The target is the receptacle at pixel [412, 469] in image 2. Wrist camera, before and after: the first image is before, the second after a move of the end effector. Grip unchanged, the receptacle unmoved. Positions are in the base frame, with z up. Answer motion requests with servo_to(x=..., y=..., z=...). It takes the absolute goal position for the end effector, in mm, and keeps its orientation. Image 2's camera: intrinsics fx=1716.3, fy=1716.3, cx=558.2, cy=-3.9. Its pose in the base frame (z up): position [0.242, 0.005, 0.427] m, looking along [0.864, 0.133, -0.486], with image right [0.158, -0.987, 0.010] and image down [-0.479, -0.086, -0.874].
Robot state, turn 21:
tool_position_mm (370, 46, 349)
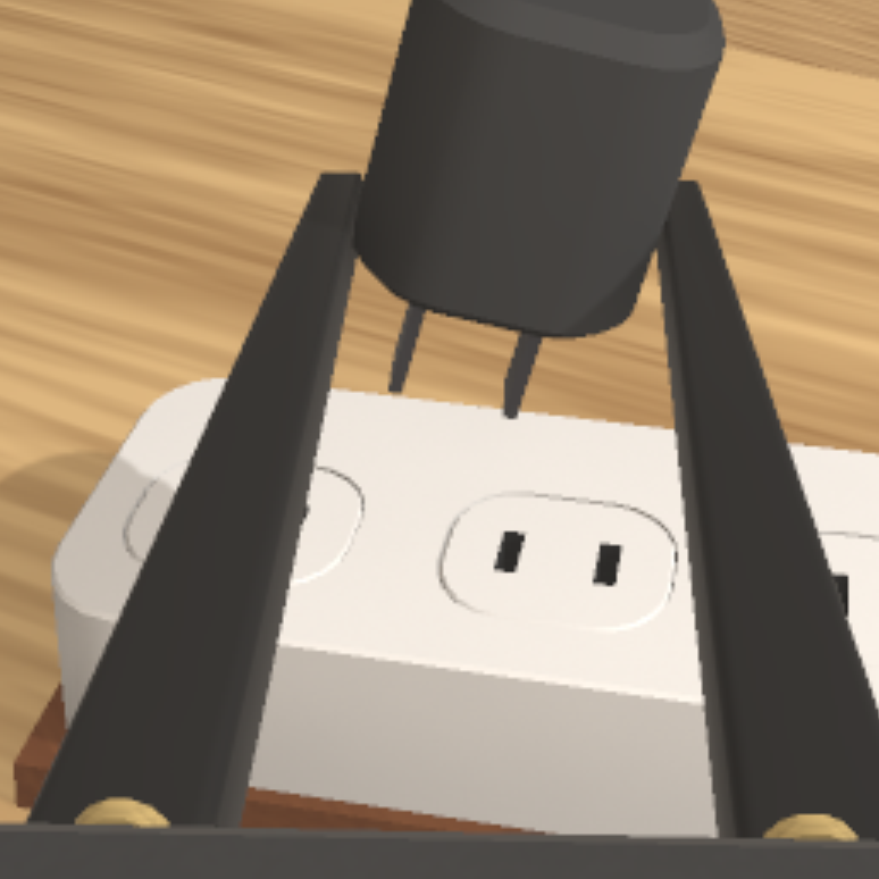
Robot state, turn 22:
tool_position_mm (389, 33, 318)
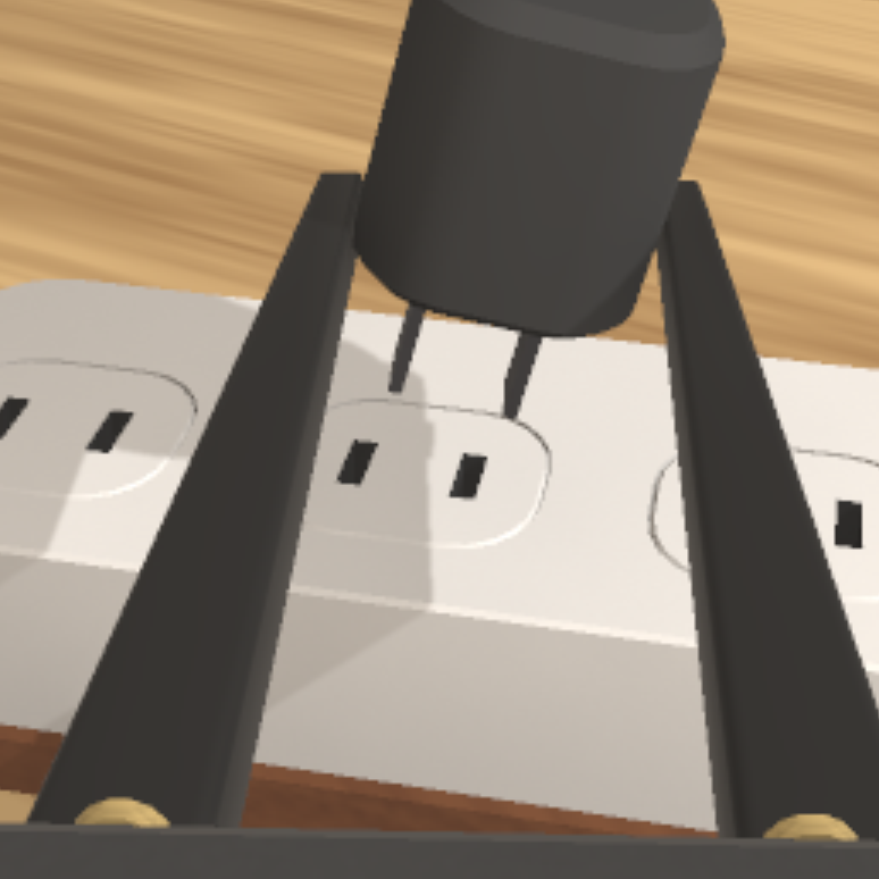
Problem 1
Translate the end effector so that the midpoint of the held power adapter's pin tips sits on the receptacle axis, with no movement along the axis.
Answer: servo_to(x=387, y=37, z=318)
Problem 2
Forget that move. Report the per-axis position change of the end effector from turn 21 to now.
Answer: (19, -13, -31)
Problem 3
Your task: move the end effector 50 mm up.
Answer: servo_to(x=389, y=33, z=368)
